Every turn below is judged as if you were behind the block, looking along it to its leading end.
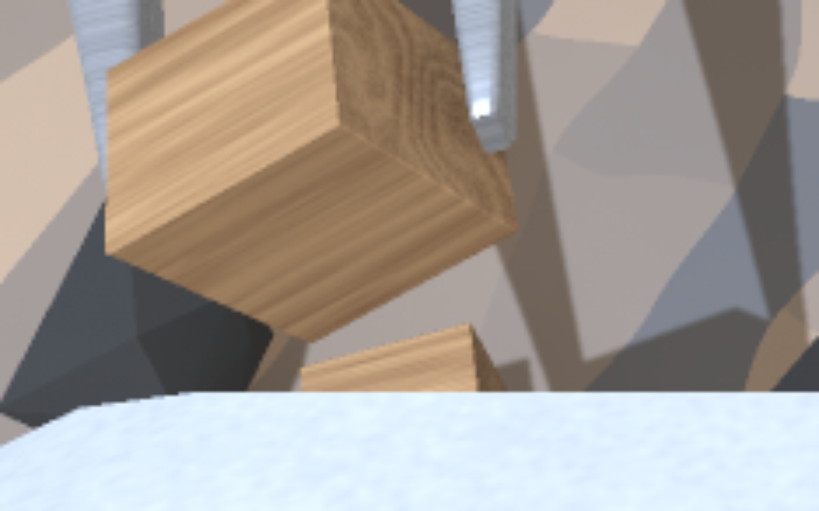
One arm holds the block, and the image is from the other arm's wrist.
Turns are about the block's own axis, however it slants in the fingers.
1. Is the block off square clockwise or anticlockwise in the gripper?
Clockwise
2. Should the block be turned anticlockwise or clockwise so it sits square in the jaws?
Anticlockwise
